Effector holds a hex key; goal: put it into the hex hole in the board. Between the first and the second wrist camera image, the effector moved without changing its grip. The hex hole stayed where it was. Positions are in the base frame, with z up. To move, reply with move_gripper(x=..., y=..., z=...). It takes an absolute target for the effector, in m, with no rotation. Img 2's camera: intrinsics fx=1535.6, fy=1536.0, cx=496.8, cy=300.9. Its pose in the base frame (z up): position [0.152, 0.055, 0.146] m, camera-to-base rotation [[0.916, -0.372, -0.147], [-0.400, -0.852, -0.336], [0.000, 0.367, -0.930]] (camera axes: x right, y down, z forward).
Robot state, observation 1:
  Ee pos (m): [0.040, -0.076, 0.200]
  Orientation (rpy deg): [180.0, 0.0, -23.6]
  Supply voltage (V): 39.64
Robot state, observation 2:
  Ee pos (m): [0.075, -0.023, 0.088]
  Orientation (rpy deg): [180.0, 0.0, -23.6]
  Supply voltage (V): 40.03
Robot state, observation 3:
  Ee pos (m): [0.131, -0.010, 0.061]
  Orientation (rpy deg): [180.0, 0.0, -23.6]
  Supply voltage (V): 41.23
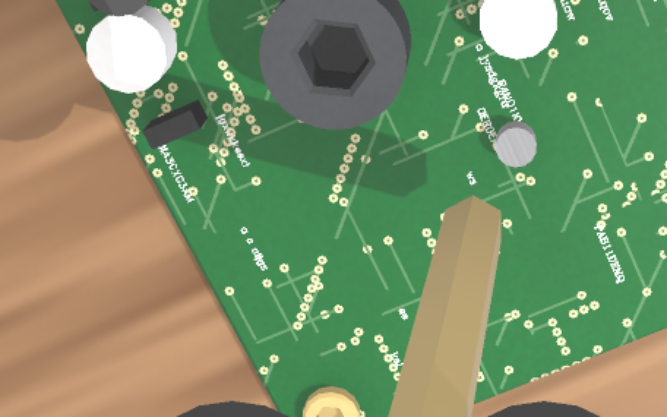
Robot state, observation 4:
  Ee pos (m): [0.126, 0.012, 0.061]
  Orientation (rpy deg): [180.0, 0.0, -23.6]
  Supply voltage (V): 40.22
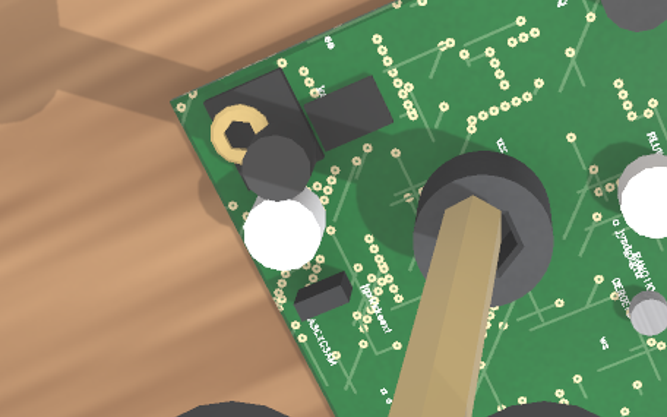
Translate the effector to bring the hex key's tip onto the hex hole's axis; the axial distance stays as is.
move_gripper(x=0.126, y=0.010, z=0.061)
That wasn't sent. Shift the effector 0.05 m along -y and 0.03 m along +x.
move_gripper(x=0.156, y=-0.038, z=0.061)
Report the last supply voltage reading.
40.22 V
